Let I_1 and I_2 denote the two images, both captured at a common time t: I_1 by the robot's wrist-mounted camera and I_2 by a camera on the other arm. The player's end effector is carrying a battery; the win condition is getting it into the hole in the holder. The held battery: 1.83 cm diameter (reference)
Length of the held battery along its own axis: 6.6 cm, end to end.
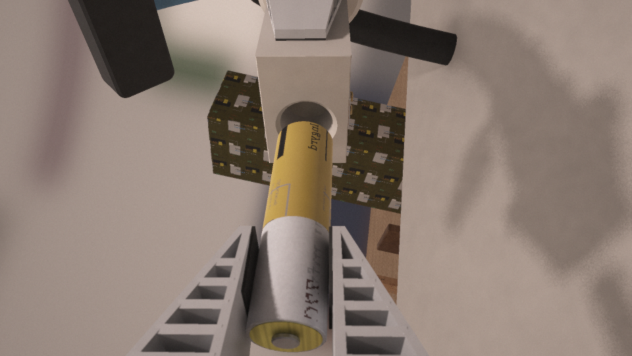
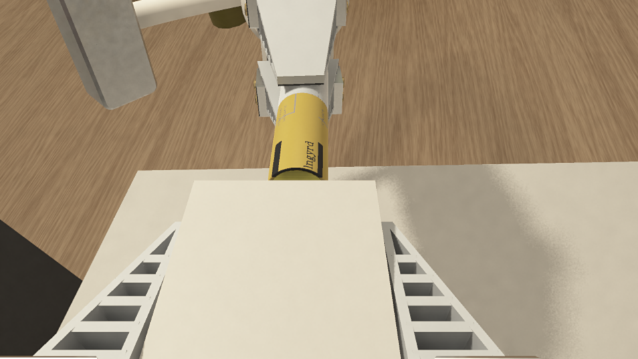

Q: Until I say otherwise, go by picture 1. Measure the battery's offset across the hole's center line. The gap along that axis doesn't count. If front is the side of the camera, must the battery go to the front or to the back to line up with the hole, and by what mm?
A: To the back, 2.1 mm.

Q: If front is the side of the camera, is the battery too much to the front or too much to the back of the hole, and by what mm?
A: Too much to the front, 2.1 mm.

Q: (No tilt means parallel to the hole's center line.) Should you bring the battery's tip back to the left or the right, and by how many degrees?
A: The left, 2°

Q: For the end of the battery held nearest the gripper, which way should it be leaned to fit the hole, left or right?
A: right

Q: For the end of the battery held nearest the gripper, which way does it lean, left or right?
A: left
